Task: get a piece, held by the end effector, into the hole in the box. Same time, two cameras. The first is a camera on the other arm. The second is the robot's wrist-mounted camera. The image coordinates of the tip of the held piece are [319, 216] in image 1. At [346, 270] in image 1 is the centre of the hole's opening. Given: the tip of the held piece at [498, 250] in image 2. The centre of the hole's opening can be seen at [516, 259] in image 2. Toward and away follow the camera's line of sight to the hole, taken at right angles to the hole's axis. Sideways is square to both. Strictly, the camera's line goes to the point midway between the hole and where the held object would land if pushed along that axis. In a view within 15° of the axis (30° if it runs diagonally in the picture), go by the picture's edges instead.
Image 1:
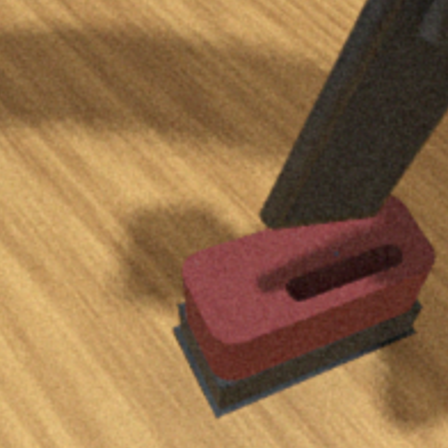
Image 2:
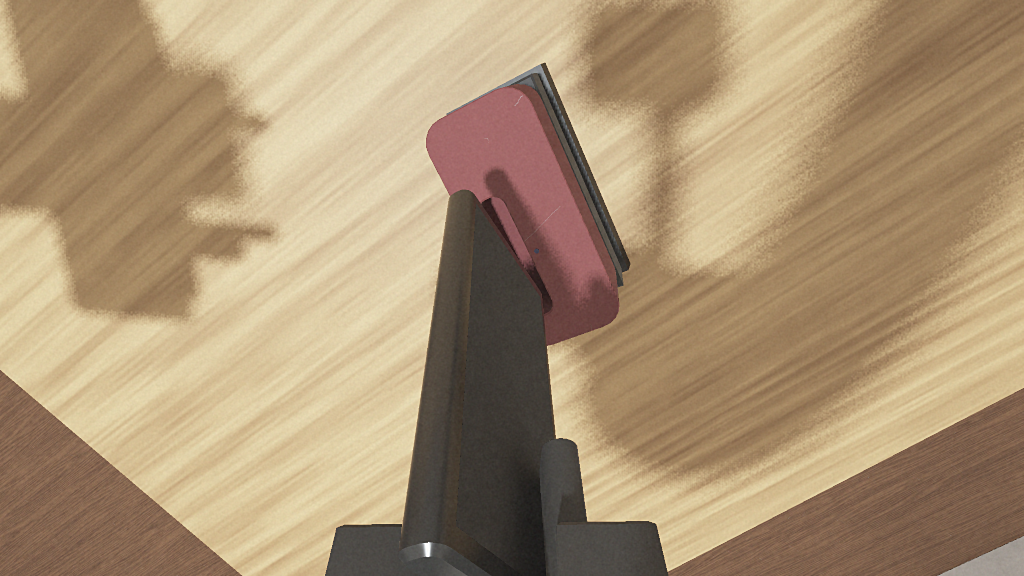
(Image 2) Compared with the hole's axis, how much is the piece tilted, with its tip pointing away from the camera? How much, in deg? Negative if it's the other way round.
-12

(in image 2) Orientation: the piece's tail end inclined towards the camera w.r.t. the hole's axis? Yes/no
no

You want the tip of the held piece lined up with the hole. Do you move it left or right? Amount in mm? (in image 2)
right, 7.4 mm

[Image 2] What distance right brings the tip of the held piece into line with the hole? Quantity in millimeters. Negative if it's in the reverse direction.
7.4

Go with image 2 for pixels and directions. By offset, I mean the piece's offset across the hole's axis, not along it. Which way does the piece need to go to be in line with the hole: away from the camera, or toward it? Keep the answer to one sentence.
It needs to go away from the camera.

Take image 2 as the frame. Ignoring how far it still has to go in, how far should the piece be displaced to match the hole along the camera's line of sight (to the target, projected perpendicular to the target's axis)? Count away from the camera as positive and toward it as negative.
+14.2 mm

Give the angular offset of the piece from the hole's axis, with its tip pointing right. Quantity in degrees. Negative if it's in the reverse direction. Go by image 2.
-15

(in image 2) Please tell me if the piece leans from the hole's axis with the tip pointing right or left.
left

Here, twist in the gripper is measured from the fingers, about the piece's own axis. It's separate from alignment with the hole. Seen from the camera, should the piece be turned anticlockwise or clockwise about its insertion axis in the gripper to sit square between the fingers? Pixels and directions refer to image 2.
Clockwise

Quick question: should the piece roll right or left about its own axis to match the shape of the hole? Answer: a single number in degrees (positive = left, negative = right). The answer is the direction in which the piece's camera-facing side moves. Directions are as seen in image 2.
-2

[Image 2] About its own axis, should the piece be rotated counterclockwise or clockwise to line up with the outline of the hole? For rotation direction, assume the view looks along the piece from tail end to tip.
clockwise
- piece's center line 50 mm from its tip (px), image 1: [388, 103]
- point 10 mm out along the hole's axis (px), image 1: [350, 257]
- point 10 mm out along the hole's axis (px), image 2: [513, 267]
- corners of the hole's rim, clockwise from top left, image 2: [474, 205], [499, 193], [556, 309], [532, 318]
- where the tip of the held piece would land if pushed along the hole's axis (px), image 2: [513, 220]
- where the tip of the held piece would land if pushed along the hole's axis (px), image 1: [307, 271]
